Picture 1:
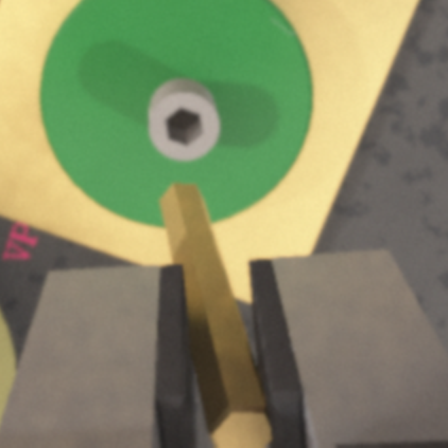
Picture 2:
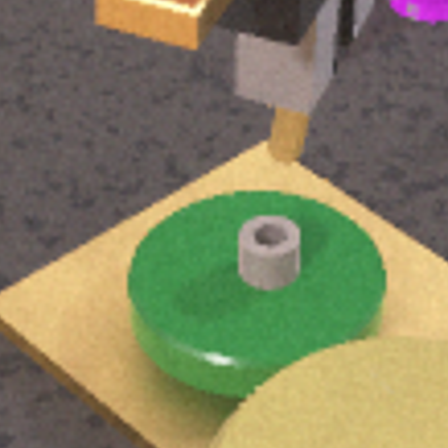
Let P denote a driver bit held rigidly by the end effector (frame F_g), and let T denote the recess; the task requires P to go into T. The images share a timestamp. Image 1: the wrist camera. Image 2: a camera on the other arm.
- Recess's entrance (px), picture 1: (184, 126)
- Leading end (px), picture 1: (181, 200)
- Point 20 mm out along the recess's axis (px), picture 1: (189, 182)
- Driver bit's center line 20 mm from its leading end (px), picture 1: (212, 316)
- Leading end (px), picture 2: (283, 154)
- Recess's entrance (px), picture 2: (270, 235)
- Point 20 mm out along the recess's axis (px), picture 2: (273, 145)
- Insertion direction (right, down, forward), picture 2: [-0.10, 0.82, 0.57]
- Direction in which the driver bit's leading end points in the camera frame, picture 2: [-0.24, 0.84, 0.49]
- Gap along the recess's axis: 19.6 mm
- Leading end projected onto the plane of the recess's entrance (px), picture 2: (280, 242)
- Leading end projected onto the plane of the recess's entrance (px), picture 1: (177, 142)
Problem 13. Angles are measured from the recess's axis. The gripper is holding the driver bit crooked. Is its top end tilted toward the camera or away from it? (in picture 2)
away
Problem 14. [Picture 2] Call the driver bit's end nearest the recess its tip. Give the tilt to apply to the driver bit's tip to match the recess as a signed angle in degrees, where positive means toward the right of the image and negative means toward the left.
+9°
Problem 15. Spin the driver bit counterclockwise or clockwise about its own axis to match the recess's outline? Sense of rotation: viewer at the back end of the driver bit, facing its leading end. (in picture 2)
Clockwise
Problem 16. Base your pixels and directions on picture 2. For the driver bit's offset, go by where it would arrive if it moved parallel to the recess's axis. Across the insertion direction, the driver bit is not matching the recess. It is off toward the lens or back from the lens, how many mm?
Toward the lens, 1.9 mm.
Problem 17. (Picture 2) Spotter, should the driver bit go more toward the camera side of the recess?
No
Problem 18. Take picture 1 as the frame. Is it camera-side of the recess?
No.
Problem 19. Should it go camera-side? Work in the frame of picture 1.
Yes.
